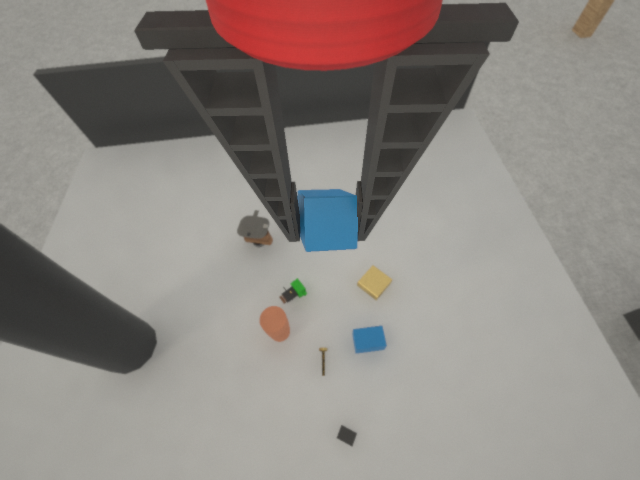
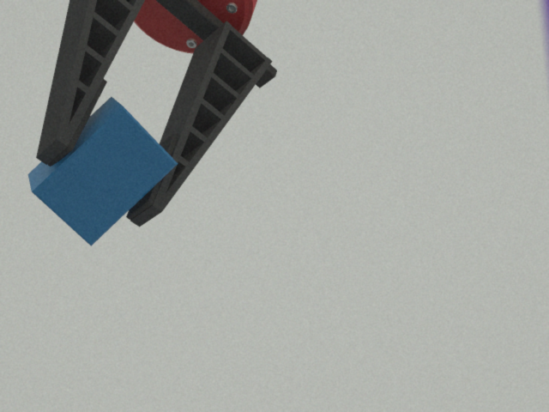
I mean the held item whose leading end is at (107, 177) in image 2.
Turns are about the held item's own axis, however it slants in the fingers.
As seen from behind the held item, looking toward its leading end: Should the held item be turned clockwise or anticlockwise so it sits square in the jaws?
Clockwise
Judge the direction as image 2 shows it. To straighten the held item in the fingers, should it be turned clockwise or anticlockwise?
Anticlockwise
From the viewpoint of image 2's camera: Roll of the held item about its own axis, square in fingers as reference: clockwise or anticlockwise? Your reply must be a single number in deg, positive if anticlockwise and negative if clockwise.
-10
